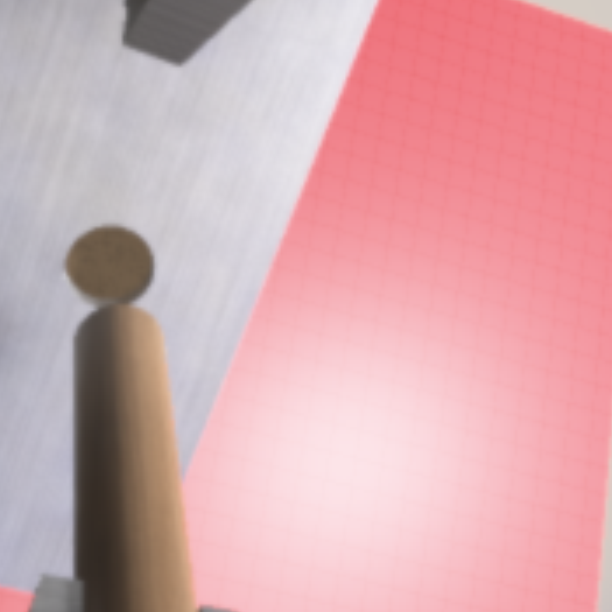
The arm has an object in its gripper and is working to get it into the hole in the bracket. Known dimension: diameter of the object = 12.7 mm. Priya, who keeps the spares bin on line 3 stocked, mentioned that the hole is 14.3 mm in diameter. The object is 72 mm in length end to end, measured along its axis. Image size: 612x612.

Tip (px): [118, 343]
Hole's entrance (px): [109, 267]
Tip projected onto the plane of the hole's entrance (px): [108, 274]

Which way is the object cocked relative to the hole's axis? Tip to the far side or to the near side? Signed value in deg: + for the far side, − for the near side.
-5

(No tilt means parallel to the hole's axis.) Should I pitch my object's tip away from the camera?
Yes.
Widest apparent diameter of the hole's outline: 91 px
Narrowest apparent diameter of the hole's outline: 83 px

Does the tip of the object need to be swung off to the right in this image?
No.

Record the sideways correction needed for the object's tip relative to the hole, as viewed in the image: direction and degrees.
Left, 3°
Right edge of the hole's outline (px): [154, 260]
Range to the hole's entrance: 20.1 cm
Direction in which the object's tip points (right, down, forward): [-0.05, -0.46, 0.89]
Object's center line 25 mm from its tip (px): [125, 450]

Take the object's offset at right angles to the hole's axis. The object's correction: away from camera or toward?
Toward the camera.

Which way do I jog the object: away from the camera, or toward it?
toward
